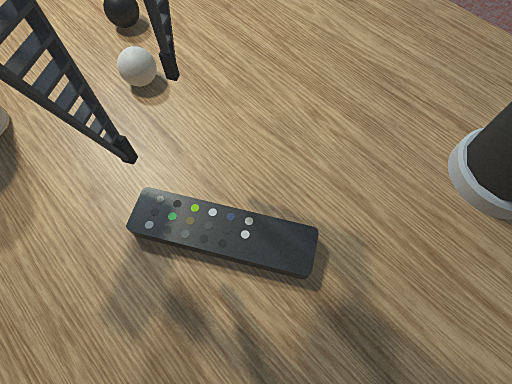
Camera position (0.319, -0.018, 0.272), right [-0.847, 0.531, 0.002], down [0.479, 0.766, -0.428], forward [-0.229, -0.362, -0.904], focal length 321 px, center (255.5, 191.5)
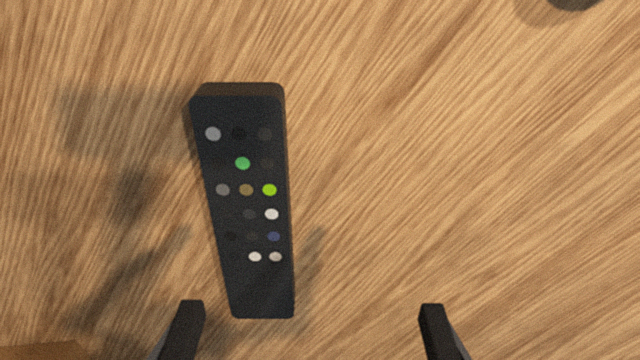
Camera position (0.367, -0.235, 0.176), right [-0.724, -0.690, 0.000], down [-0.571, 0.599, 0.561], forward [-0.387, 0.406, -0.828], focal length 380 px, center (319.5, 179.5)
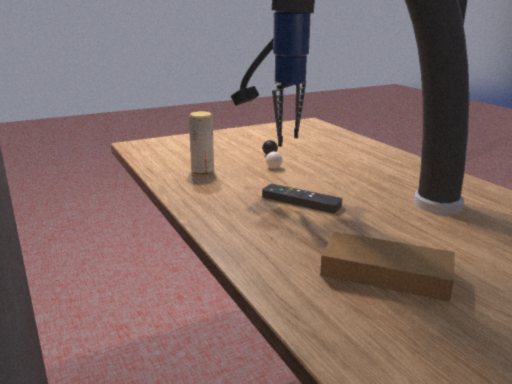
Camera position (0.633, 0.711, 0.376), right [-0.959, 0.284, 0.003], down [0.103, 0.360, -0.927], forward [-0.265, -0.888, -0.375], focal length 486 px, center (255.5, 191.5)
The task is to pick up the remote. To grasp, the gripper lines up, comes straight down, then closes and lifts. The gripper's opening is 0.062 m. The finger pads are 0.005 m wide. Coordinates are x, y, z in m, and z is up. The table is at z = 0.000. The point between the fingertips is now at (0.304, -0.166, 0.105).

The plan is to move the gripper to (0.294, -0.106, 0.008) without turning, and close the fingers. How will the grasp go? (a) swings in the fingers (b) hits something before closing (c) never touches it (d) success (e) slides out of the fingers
d
